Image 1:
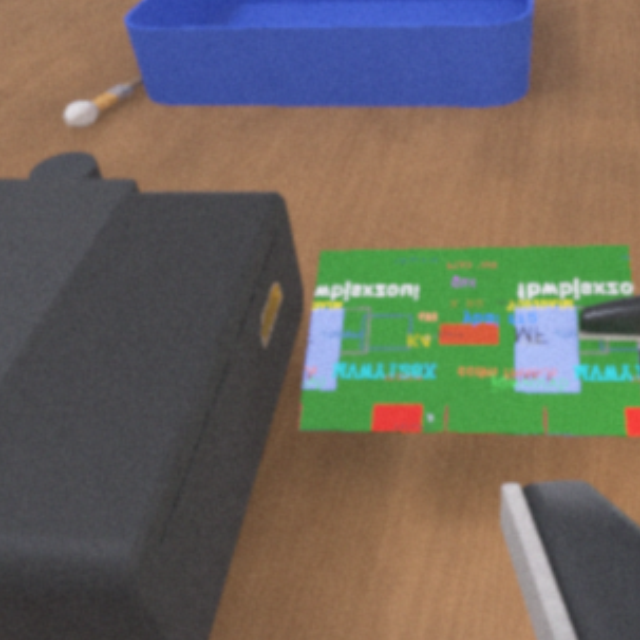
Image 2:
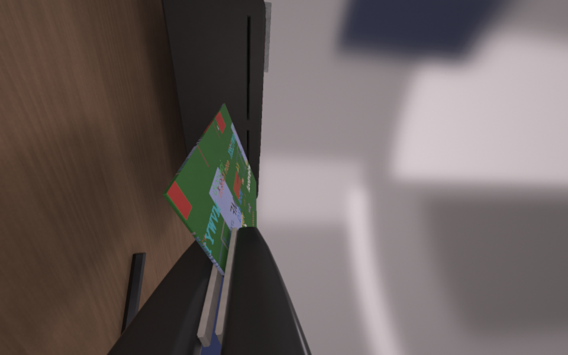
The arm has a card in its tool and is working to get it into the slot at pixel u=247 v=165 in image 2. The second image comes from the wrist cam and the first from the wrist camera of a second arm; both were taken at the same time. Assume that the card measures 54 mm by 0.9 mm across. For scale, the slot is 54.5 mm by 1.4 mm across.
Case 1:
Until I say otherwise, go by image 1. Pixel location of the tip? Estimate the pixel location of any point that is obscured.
(309, 335)
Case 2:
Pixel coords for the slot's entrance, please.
(261, 274)
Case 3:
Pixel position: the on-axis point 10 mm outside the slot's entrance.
(294, 275)
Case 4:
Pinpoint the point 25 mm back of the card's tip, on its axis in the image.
(400, 335)
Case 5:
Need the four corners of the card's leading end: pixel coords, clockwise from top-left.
(319, 254), (320, 256), (298, 425), (297, 424)
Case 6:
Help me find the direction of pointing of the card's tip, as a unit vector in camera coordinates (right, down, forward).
[-0.99, 0.00, 0.15]
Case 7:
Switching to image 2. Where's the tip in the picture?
(241, 147)
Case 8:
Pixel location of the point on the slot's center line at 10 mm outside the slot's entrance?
(246, 172)
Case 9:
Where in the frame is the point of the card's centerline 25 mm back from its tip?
(238, 165)
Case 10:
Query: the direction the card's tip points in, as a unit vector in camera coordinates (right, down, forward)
[-0.13, -0.51, 0.85]
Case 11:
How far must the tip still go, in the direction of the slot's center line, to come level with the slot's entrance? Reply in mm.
18.3 mm
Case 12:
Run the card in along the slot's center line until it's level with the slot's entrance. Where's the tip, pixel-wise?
(243, 137)
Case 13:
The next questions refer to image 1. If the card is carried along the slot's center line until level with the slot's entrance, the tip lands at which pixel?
(244, 333)
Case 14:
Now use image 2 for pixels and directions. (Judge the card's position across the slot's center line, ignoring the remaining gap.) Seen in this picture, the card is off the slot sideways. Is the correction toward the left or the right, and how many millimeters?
Toward the right, 5.9 mm
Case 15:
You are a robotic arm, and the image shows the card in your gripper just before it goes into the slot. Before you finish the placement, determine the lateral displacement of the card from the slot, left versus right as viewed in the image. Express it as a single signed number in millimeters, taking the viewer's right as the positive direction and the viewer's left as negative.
-5.9 mm
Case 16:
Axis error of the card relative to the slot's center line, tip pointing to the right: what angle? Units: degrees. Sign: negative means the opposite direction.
-2
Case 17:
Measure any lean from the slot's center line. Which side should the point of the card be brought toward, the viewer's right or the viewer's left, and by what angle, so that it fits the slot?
The viewer's right, 2°
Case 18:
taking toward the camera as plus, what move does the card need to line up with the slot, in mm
-21.7 mm
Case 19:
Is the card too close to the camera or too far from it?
Too close
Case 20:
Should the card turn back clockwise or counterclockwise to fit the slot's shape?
clockwise
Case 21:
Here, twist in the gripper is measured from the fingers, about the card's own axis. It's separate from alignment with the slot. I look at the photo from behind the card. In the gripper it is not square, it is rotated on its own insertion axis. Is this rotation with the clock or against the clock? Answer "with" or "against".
against
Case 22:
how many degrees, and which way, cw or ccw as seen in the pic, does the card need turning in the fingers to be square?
12° cw
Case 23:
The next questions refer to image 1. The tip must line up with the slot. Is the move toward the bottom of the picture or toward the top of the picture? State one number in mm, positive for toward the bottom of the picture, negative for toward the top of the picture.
-16.9
